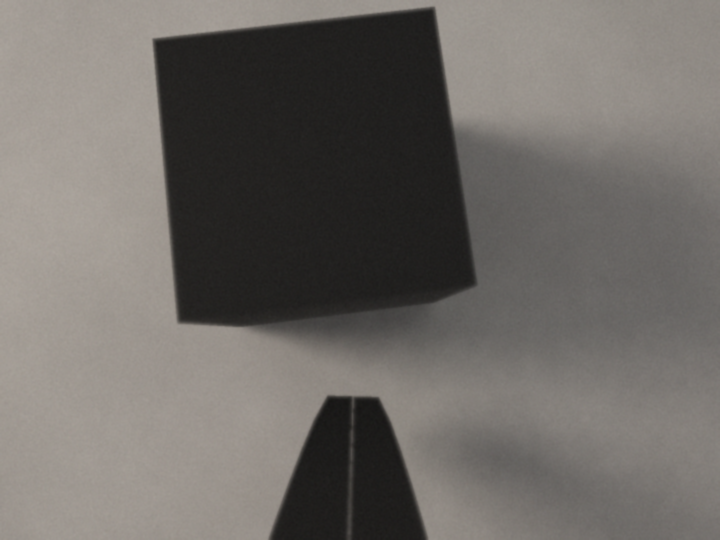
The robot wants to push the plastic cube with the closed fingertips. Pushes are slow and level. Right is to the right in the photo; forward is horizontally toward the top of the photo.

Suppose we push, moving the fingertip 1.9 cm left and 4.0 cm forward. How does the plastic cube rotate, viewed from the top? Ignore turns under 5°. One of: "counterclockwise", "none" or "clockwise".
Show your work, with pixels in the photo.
The push goes from (352, 415) to (273, 242).
In the photo, it goes mostly up.
The center of mass is at (320, 195). Projected to the push's height, it's at (322, 207).
The push's line passes left of the center of mass.
Pushing up, left of the center of mass, turns it clockwise.
Answer: clockwise

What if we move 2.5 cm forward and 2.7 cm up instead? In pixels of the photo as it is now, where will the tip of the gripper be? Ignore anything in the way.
(352, 298)
